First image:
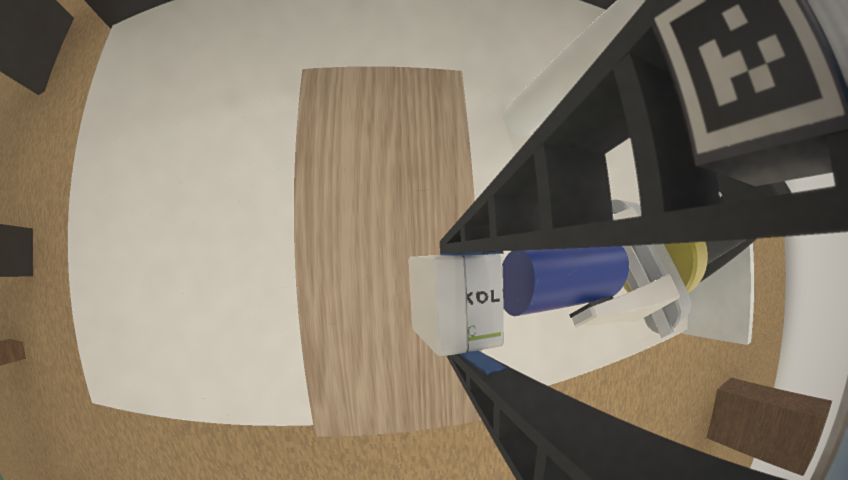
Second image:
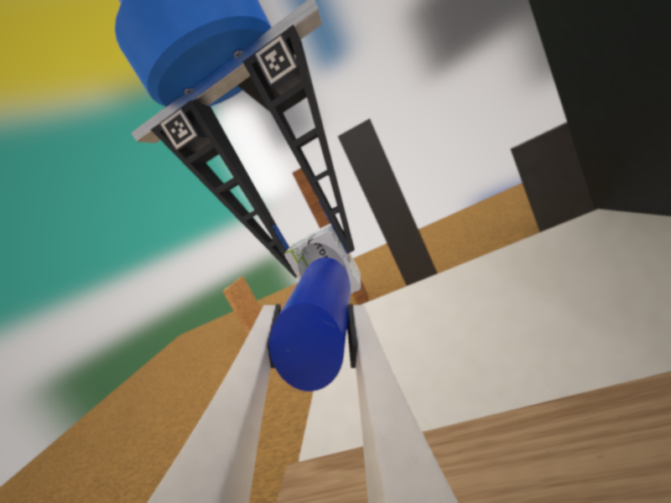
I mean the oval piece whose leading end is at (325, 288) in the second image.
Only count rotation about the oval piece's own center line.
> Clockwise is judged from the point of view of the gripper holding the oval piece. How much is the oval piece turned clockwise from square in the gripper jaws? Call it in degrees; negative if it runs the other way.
2
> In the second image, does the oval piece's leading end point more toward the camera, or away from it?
away
